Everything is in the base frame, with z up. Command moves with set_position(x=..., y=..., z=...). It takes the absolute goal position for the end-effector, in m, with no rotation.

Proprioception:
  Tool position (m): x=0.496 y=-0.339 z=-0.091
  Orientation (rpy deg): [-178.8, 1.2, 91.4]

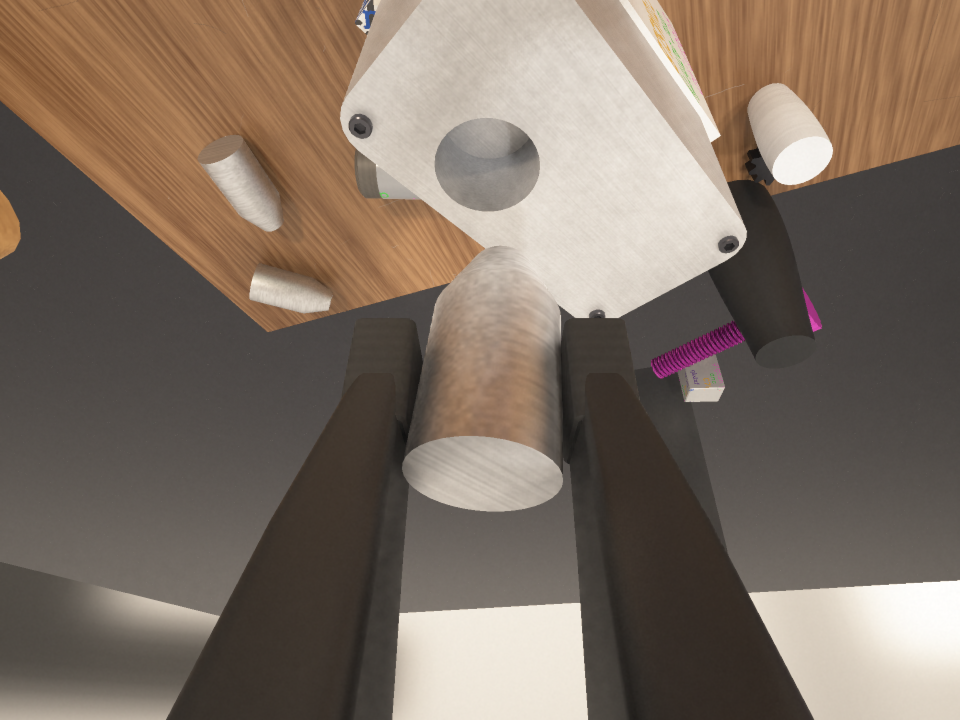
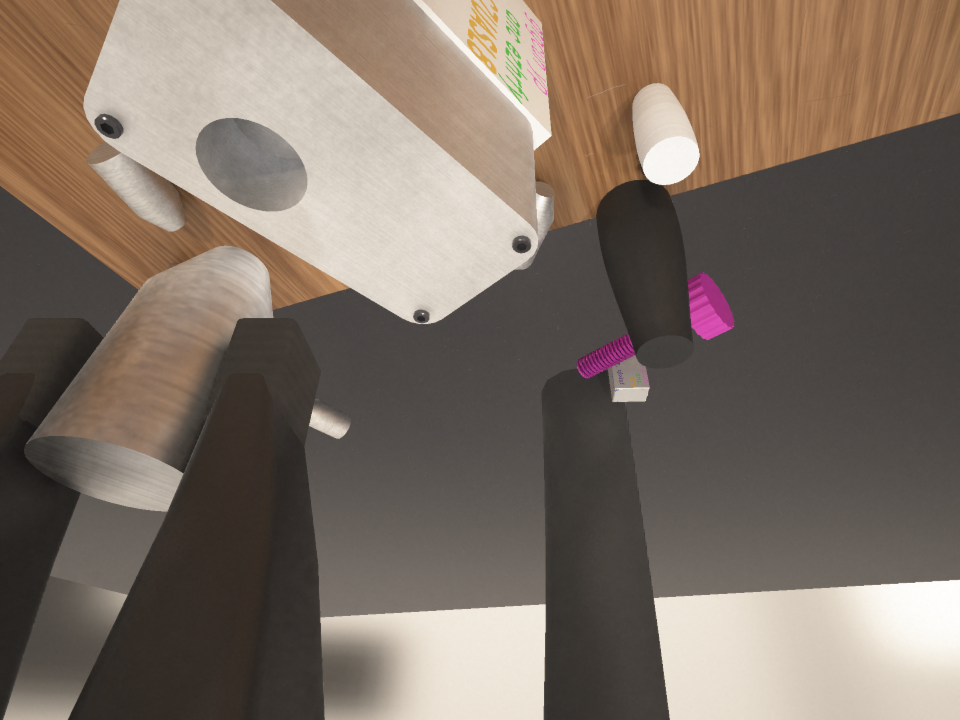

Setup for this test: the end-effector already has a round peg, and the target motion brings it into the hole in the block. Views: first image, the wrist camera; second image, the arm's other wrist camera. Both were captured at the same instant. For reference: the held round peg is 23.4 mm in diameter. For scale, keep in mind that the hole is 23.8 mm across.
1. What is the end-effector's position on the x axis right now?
0.496 m
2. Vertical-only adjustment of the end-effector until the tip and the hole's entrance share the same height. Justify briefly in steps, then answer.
Now at x=0.496 y=-0.339 z=-0.091
Move by x=0.000 y=0.000 z=-0.028
x: 0.496 + 0.000 = 0.496
y: -0.339 + 0.000 = -0.339
z: -0.091 - 0.028 = -0.119
Answer: set_position(x=0.496, y=-0.339, z=-0.119)
